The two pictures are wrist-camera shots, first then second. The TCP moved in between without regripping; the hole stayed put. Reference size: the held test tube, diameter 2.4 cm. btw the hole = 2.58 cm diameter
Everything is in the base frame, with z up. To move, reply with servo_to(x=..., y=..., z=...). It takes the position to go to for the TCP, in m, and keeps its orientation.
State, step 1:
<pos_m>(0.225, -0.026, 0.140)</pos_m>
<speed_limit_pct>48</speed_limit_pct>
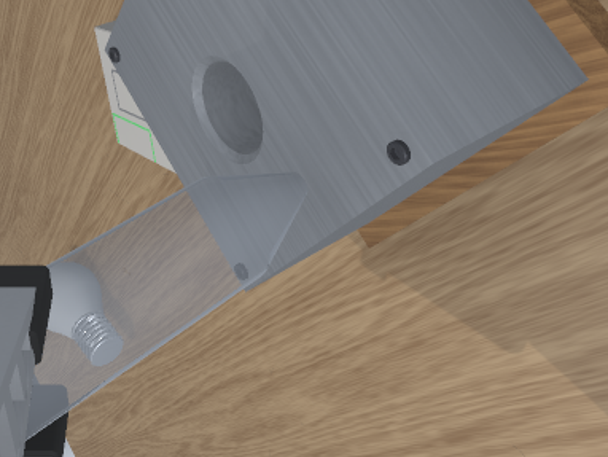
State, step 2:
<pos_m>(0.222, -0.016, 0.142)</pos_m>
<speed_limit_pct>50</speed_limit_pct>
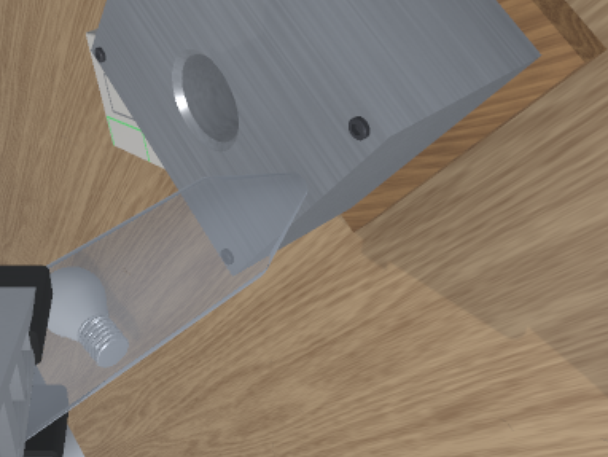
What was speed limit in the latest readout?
50%

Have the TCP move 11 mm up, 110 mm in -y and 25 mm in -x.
servo_to(x=0.197, y=-0.126, z=0.153)

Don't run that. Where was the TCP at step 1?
(0.225, -0.026, 0.140)
